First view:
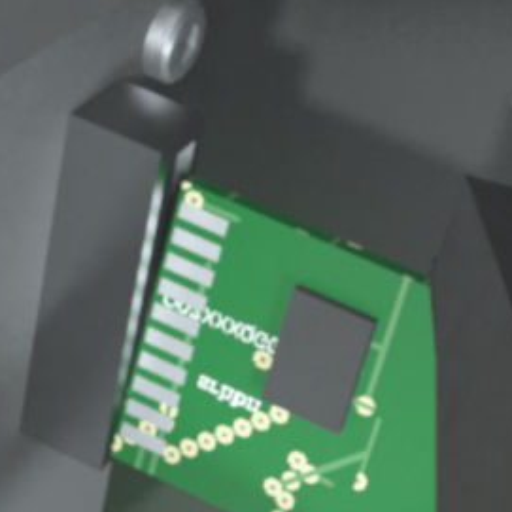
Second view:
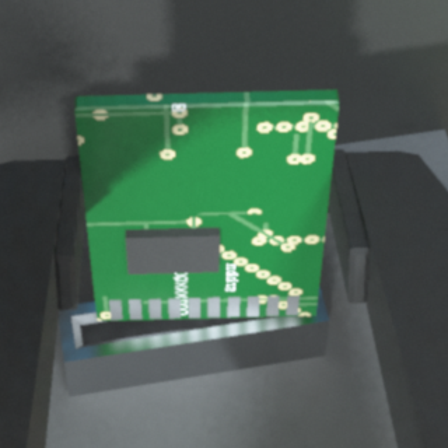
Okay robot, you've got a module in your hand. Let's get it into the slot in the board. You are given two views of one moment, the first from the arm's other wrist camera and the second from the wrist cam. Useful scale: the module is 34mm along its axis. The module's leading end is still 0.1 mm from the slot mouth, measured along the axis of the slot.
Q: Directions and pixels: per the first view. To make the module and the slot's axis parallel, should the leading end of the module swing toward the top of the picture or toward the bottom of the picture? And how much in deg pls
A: 0°
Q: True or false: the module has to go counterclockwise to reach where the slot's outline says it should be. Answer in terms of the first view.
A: True.
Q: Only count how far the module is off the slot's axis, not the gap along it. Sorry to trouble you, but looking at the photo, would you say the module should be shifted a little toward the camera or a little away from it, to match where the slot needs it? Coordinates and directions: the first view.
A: toward
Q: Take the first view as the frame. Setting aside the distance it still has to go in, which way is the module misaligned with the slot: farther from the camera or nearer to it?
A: Farther
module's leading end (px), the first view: (149, 318)
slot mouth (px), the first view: (152, 300)
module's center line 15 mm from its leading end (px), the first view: (338, 404)
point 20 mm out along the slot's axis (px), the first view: (407, 415)
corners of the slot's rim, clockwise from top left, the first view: (171, 167), (188, 153), (135, 419), (119, 435)
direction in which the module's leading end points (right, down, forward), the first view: [-0.90, -0.39, 0.22]
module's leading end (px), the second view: (206, 312)
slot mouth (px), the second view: (192, 313)
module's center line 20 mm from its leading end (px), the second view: (206, 195)
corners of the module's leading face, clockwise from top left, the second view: (97, 308), (314, 303), (315, 316), (97, 322)
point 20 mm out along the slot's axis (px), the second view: (190, 196)
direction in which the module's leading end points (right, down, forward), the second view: [0.02, 0.68, 0.73]
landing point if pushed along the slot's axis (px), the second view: (206, 313)
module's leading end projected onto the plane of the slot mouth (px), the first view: (147, 317)
